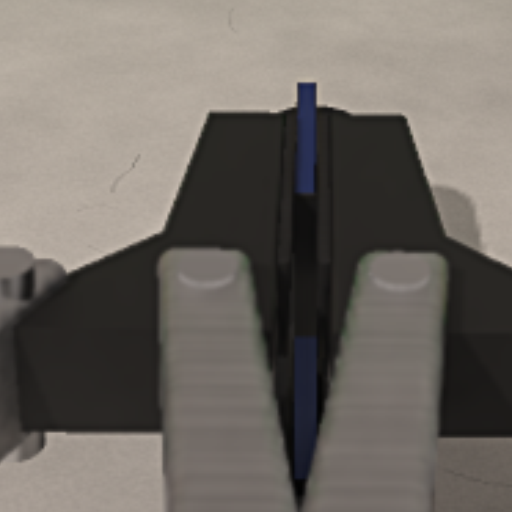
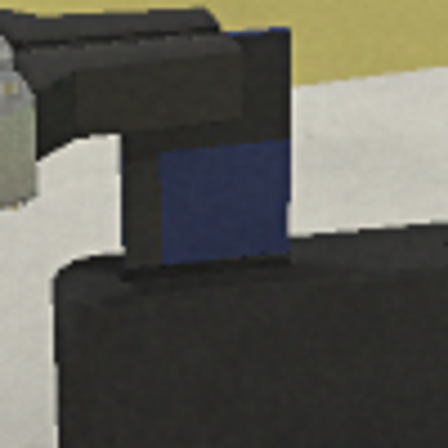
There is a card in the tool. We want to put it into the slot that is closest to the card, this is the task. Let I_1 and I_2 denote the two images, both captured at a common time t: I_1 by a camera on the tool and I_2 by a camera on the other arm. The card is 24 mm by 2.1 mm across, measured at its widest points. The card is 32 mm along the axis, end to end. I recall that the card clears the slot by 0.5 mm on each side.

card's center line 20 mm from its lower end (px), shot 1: (306, 239)
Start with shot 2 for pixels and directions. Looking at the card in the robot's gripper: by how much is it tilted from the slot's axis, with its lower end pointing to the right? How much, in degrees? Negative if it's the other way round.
+1
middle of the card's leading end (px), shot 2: (206, 258)
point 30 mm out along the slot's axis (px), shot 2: (207, 62)
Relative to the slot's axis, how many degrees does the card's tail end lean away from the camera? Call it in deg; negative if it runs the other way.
+1
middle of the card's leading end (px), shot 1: (306, 401)
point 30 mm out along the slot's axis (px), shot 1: (313, 162)
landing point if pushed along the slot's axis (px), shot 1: (306, 412)
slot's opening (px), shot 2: (206, 267)
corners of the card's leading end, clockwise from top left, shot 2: (122, 264), (285, 246), (289, 252), (125, 270)
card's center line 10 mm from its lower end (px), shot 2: (205, 191)
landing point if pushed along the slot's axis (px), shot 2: (206, 267)
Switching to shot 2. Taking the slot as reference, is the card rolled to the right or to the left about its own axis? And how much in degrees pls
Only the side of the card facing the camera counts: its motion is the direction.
1° right
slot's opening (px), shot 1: (307, 411)
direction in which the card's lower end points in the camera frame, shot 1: [-0.01, 0.93, 0.37]
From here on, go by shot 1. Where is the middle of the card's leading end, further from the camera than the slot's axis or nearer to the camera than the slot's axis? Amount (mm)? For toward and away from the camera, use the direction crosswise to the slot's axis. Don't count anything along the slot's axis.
0.0 mm
